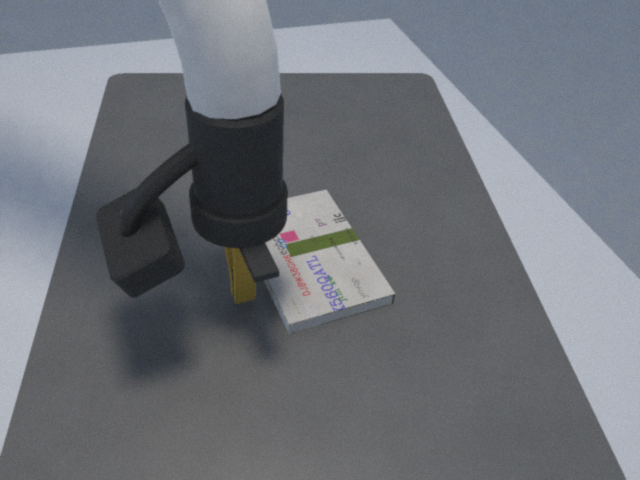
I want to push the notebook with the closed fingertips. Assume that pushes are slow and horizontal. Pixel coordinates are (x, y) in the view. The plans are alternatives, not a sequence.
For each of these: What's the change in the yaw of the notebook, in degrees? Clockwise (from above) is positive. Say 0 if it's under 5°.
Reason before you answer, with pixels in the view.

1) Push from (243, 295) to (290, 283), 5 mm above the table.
Center of mass: (309, 254)
Looking along the push, its line passes 25 mm right of the center of mass.
Pushing on the right turns it counterclockwise.
Answer: -10

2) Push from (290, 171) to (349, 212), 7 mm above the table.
Center of mass: (309, 254)
Looking along the push, its line passes 64 mm left of the center of mass.
Pushing on the left turns it clockwise.
Answer: 20
